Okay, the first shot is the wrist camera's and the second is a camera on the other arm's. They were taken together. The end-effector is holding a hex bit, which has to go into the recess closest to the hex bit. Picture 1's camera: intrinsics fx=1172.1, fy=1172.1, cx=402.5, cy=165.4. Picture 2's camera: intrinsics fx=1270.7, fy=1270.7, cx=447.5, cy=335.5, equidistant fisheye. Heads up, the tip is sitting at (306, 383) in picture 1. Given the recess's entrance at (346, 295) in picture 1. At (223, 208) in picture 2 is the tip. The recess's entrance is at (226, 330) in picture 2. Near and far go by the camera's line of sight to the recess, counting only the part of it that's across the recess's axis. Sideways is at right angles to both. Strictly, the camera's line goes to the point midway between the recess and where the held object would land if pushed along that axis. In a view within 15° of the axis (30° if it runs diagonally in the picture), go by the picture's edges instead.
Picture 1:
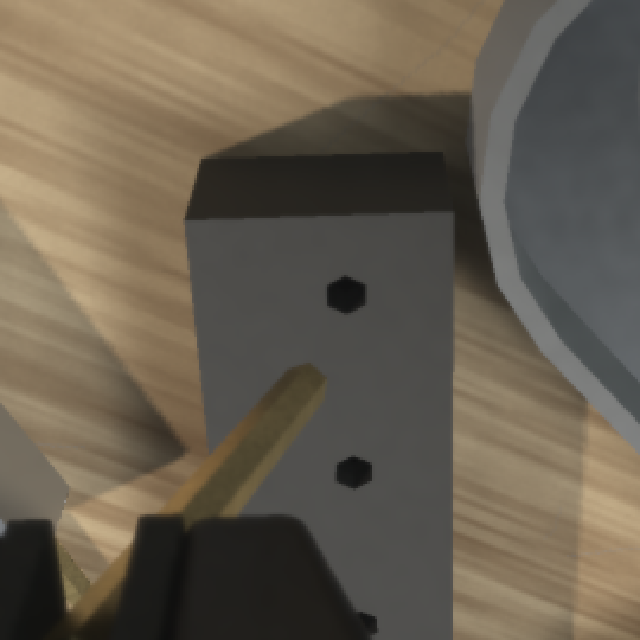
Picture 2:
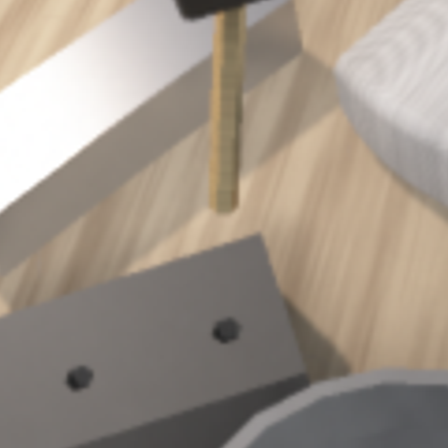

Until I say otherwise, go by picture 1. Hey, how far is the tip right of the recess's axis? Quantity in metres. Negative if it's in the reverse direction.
-0.0035
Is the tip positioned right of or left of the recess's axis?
left
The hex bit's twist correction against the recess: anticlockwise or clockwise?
The twist correction is anticlockwise.
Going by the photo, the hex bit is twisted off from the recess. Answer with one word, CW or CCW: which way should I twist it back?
CCW
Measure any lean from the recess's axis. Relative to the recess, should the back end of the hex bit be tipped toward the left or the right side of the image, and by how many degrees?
Toward the right side, 14 degrees
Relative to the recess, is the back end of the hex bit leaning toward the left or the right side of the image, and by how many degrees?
Toward the left side, 14 degrees
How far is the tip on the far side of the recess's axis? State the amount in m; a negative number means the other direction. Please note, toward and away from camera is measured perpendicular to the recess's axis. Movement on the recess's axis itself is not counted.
-0.0050
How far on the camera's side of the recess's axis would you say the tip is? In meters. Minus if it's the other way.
0.0050
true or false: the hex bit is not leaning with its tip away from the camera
false
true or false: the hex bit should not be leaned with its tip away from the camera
true
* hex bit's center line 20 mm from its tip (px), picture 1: (227, 478)
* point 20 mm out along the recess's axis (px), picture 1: (345, 409)
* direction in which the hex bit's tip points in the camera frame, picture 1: [0.19, -0.15, 0.97]
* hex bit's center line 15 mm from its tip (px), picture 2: (226, 113)
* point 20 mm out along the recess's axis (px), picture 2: (197, 250)
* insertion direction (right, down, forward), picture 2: [0.06, 0.55, 0.84]
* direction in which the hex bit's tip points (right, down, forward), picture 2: [-0.12, 0.77, 0.62]
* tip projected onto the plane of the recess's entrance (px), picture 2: (254, 304)
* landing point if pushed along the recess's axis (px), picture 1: (314, 253)
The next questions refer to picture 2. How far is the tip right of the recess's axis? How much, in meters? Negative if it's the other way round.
0.0053
